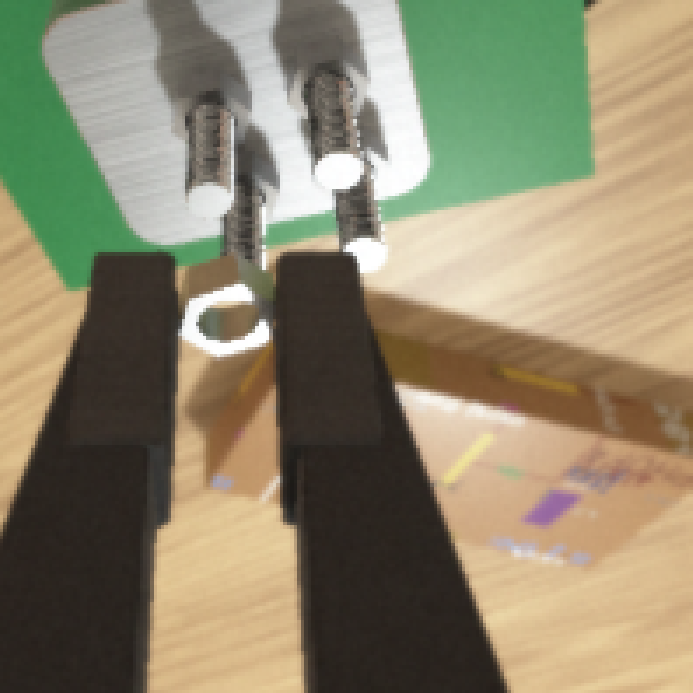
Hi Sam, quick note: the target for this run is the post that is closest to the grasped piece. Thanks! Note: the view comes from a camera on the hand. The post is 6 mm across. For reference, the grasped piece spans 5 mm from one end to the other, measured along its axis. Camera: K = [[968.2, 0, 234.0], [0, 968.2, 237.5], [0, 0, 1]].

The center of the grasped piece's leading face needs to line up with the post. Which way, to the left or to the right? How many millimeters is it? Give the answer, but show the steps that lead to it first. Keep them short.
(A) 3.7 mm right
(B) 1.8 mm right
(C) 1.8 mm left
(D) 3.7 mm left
Leading end at (223, 286), post at (209, 201)
Gap along the axis ≈ 14.2 mm
Pushed straight on, it lands at (224, 201)
Its miss has a component of 14.8 px to the right
Scale that way ≈ 8.3 px/mm
Offset = 14.8 / 8.3 = 1.8 mm
Answer: C

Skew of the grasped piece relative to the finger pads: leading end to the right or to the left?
Left
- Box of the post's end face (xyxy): [185, 183, 233, 219]
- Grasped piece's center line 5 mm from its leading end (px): (229, 320)
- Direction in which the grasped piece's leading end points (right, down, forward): [-0.12, -0.68, 0.72]
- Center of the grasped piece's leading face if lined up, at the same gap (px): (207, 286)
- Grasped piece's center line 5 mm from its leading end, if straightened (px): (223, 320)
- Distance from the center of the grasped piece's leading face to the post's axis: 1.8 mm
